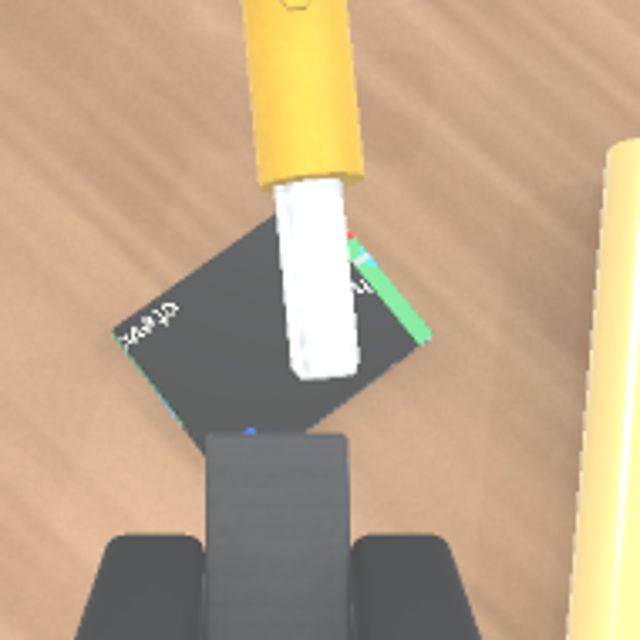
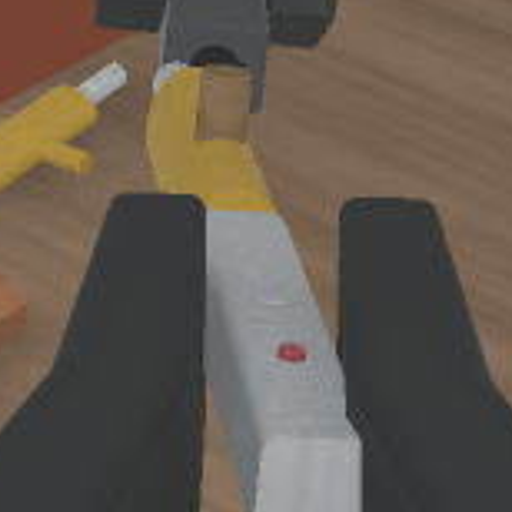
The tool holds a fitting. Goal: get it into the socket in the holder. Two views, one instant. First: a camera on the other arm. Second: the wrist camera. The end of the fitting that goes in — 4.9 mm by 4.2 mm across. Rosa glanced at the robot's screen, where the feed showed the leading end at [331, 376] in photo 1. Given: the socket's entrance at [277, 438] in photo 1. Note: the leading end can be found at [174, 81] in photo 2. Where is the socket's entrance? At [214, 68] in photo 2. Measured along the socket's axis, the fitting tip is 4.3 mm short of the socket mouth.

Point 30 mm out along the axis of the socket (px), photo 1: [276, 29]
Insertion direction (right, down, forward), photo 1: [0.00, 0.95, -0.30]
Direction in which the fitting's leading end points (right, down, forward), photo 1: [0.10, 0.97, -0.21]
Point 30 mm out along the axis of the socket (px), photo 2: [219, 201]
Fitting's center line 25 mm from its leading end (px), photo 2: [204, 170]
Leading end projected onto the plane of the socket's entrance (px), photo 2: [174, 64]
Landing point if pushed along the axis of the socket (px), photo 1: [332, 438]

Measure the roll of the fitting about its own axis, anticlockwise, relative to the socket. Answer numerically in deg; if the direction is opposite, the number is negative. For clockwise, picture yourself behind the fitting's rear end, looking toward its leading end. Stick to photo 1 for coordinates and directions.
0

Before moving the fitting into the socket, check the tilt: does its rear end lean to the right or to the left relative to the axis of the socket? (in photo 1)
Left

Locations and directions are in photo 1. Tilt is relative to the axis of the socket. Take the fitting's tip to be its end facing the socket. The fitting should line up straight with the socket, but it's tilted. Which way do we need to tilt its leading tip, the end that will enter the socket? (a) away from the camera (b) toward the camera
b

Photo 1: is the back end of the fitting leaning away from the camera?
no

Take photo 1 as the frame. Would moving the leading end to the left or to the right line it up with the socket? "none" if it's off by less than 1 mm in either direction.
Left

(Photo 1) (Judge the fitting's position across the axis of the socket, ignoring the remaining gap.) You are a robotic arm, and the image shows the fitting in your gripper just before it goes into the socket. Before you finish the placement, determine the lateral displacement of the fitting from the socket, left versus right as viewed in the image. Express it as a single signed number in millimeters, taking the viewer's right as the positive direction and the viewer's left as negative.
+3.9 mm

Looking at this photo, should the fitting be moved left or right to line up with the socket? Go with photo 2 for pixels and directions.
It should be moved right.

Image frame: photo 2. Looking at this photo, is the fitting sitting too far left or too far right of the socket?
It's sitting too far left.
